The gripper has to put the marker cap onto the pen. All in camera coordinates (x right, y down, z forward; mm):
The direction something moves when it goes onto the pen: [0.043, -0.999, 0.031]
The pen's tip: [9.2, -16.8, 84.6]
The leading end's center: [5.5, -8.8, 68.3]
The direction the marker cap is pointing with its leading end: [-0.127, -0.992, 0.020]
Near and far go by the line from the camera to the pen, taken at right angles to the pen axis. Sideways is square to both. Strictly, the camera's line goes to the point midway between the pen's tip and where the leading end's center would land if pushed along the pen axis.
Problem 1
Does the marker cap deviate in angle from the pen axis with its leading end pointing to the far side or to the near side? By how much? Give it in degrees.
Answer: 1 degree to the near side

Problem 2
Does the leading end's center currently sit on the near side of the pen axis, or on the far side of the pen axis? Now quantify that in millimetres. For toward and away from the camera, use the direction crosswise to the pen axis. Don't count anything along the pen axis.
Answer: 16.3 mm to the near side

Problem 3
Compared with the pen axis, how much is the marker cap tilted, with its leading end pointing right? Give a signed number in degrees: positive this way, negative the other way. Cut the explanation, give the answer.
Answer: -10

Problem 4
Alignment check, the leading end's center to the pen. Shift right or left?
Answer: Right
